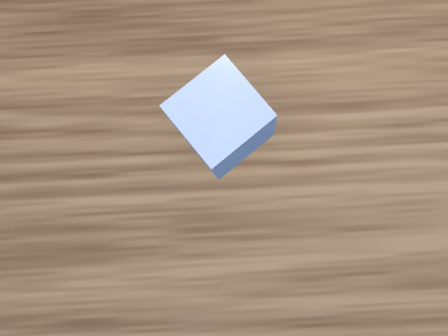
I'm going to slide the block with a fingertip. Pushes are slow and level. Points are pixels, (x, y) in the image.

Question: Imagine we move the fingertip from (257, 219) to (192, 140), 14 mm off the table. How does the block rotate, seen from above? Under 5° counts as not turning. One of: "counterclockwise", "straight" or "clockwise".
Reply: clockwise
